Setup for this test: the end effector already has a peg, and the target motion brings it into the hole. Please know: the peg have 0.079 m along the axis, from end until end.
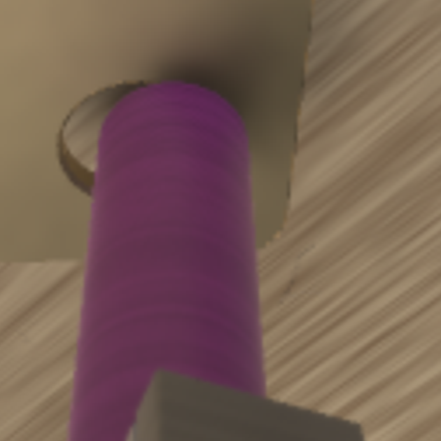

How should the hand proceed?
Swing the peg's rear end 5 deg right and 6 deg farther from the camera, pivoting on its tip. Shift the peg 4.3 mm left and 1.3 mm farther from the camera. Then guide it straight in.
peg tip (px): (173, 146)
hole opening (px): (138, 145)
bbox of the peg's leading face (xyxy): [98, 82, 248, 208]
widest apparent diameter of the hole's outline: 151 px
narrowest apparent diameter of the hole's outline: 116 px
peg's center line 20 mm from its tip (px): (171, 249)
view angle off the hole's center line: 40 deg
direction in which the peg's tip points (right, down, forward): [0.01, -0.45, 0.89]
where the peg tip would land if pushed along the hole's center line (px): (171, 132)
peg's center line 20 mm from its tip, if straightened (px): (189, 263)
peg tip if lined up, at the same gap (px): (139, 159)
